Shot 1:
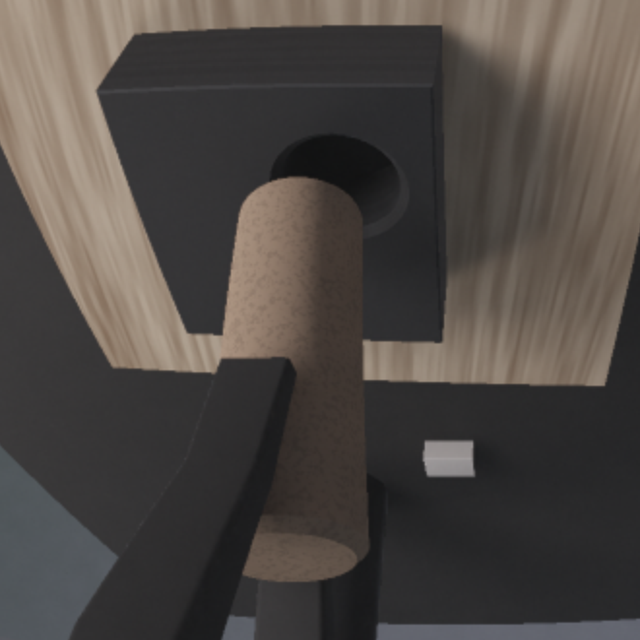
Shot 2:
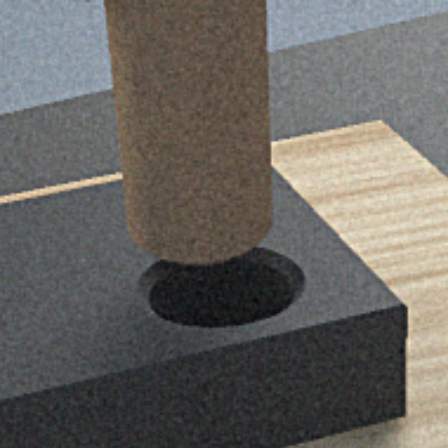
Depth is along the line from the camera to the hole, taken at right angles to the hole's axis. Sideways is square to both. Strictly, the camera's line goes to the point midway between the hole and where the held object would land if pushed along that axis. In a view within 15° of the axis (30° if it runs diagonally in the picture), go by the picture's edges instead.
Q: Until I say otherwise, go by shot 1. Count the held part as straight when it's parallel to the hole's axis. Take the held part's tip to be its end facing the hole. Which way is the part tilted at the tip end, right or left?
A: Left
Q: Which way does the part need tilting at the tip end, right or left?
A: Right
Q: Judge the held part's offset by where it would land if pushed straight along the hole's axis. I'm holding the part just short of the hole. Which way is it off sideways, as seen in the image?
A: Left.
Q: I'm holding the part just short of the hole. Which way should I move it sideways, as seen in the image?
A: Right.
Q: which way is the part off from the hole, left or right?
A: left
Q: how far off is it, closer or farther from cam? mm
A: farther, 2.9 mm
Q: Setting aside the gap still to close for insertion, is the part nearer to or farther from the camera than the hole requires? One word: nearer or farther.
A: farther
